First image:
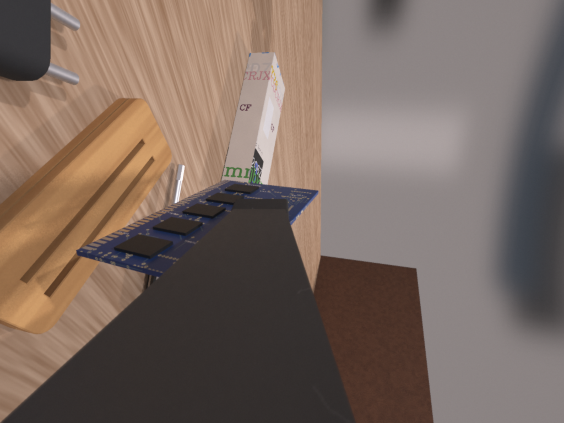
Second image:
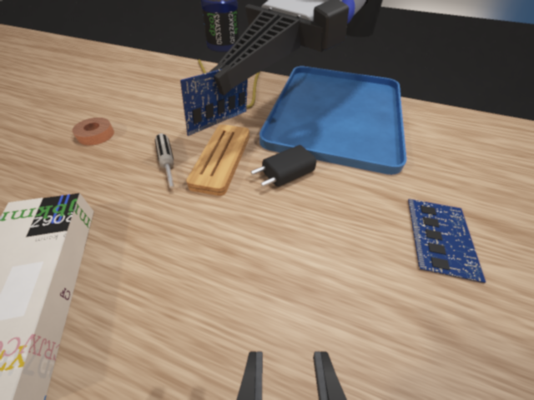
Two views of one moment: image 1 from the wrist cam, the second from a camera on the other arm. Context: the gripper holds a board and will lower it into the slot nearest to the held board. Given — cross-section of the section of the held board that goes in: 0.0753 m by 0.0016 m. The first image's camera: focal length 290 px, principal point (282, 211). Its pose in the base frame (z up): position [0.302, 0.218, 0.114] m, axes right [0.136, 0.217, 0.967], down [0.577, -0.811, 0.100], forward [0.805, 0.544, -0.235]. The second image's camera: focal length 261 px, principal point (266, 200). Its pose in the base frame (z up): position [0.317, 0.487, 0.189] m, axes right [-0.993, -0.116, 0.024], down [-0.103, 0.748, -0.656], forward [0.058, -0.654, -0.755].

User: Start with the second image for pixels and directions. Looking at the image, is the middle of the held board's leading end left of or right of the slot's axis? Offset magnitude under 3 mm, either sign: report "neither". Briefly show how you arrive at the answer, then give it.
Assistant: Leading end at (219, 122), slot at (223, 151)
Gap along the axis ≈ 35.5 mm
Pushed straight in, it lands at (223, 151)
Its miss has a component of 0.2 px left
Scale that way ≈ 0.94 px/mm
Offset = 0.2 / 0.94 = 0.2 mm
Answer: neither
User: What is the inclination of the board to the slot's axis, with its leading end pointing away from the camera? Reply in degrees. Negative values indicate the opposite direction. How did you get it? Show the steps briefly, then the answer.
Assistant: Leading end at (219, 122)
30 mm back along its center line: (218, 91)
If it were straight, that would be at (215, 92)
The difference has a component of 1.1 px away from the camera
At about 0.54 px/mm, that's 1.1 / 0.54 = 2.0 mm
Its back end leans asin(2.0 / 30) = 4° that way, so its leading end points toward the camera
Answer: -4
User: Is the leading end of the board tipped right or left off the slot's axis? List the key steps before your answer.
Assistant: Leading end at (219, 122)
30 mm back along its center line: (218, 91)
If it were straight, that would be at (215, 92)
The difference has a component of 3.1 px right
At about 1.14 px/mm, that's 3.1 / 1.14 = 2.7 mm
Its back end leans asin(2.7 / 30) = 5° that way, so its leading end points left
Answer: Left
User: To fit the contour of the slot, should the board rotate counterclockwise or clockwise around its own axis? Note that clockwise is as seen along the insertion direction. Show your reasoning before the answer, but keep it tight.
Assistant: Across its leading end, its midline runs from (189, 135) to (244, 111)
Matched to the slot, that would run from (205, 141) to (230, 107)
So it's rolled about 28° clockwise
Answer: Counterclockwise
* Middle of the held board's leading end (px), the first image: (171, 206)
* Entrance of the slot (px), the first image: (96, 197)
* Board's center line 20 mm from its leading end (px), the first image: (216, 213)
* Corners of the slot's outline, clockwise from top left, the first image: (142, 139), (145, 144), (28, 282), (21, 278)
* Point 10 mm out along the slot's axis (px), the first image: (116, 199)
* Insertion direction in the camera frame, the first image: [-0.97, -0.10, 0.24]
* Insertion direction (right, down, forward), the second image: [-0.02, 0.66, 0.75]
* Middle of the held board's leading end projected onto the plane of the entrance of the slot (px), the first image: (96, 198)
